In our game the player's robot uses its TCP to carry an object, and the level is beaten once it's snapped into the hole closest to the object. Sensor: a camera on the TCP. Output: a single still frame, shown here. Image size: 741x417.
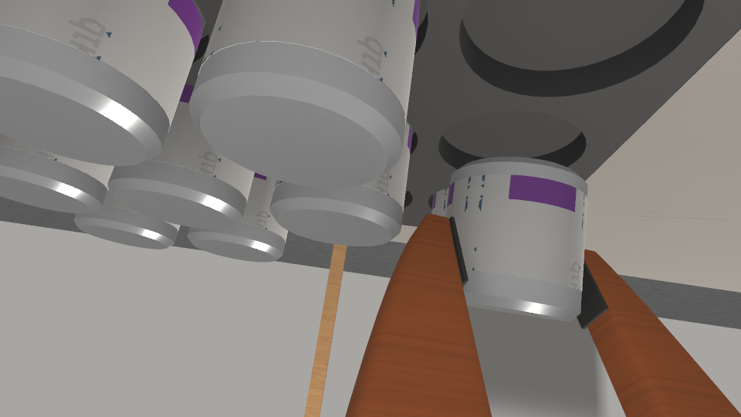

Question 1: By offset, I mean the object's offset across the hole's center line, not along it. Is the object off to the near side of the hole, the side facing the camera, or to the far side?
far

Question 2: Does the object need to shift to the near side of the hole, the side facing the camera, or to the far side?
near

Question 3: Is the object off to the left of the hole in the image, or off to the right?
It's off to the right.

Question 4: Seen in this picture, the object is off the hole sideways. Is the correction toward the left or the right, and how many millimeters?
Toward the left, 2 mm

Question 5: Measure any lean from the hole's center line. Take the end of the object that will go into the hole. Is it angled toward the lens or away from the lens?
Toward the lens

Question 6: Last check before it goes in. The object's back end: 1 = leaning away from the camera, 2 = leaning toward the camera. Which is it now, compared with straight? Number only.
1

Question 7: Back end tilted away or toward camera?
away

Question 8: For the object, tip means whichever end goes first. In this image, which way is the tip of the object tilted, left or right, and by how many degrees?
Right, 4 degrees

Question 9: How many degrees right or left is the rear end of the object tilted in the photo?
4° left.

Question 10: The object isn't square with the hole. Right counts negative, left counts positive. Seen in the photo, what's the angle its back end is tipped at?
4°
